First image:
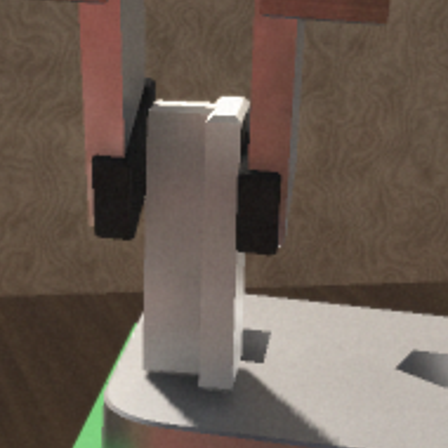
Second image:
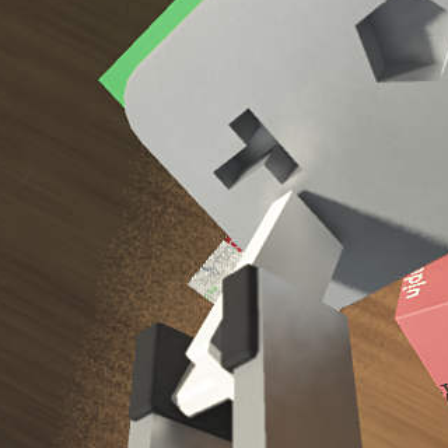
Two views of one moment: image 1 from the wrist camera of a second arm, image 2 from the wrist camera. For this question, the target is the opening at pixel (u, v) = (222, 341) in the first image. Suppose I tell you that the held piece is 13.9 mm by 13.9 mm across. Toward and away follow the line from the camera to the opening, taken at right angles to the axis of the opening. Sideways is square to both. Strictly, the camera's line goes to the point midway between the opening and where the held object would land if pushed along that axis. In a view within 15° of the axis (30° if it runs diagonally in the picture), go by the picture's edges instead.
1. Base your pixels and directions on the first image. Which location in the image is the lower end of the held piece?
(190, 373)
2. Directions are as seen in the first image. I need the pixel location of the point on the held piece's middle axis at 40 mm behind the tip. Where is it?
(197, 114)
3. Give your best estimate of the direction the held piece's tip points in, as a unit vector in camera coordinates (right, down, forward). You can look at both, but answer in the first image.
[0.00, 0.97, 0.26]
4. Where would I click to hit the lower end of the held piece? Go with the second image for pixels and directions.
(291, 233)
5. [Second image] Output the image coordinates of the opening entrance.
(247, 160)
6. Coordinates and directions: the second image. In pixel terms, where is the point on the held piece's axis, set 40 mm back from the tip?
(212, 389)
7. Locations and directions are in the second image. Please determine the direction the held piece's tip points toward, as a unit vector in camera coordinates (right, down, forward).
[0.33, -0.55, 0.77]
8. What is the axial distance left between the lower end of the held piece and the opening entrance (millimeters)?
0.4 mm
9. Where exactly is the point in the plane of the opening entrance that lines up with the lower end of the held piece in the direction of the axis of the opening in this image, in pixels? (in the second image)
(292, 232)
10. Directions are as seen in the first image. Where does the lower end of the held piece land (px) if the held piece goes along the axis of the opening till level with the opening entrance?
(190, 375)
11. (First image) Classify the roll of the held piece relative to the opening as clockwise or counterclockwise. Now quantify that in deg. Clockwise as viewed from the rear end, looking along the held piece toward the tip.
0°
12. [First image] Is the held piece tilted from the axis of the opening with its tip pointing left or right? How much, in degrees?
right, 2°
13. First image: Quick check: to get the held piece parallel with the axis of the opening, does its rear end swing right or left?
right
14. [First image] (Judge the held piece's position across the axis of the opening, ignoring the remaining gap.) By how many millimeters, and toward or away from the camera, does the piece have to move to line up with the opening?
15.2 mm away from the camera.
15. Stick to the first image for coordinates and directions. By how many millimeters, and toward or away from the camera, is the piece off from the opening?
15.2 mm toward the camera.
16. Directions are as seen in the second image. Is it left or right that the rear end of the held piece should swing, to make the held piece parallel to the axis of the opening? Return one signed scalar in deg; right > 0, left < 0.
0
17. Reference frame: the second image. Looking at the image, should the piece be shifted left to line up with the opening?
Yes
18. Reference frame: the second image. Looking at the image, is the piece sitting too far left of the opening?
No
